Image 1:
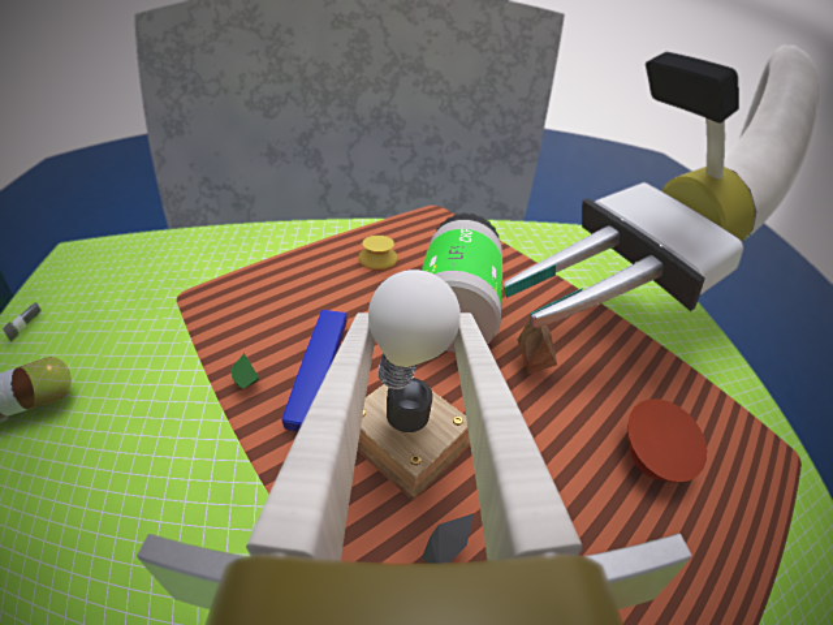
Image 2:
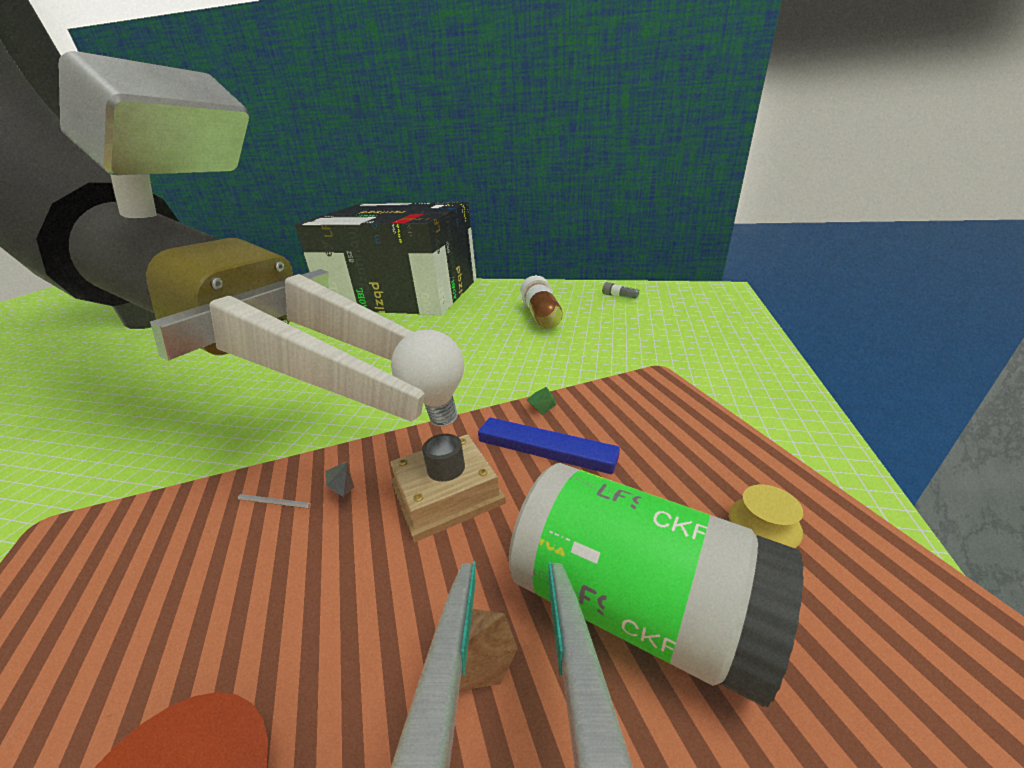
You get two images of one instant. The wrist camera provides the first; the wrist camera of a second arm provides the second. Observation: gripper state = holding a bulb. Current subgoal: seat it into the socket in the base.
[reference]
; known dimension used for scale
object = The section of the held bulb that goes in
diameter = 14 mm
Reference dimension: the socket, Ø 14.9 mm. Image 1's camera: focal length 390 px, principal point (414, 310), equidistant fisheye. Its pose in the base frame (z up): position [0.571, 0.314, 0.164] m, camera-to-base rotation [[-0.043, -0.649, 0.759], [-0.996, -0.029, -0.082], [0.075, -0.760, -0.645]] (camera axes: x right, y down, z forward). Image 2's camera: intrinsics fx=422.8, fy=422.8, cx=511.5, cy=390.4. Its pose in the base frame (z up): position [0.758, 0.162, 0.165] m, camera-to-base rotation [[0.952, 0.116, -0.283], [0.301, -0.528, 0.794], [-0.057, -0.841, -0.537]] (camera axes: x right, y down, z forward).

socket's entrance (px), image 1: (410, 394)
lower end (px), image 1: (394, 376)
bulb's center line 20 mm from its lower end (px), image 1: (406, 341)
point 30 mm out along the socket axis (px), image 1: (415, 344)
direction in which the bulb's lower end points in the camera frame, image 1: [-0.24, 0.74, 0.62]
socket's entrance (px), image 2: (441, 445)
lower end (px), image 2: (443, 417)
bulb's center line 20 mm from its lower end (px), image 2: (434, 386)
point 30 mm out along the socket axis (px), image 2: (432, 393)
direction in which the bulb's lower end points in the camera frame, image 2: [0.11, 0.74, 0.66]
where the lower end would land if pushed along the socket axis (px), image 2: (447, 436)
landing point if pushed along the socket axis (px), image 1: (393, 394)

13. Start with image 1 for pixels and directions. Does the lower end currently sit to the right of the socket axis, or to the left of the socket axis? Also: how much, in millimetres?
7.0 mm left

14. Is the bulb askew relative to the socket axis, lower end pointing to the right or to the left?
left

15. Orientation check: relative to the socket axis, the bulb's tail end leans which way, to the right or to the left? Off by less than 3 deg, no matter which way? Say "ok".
right

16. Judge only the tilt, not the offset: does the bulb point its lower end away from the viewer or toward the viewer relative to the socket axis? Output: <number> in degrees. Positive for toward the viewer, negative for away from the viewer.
+1
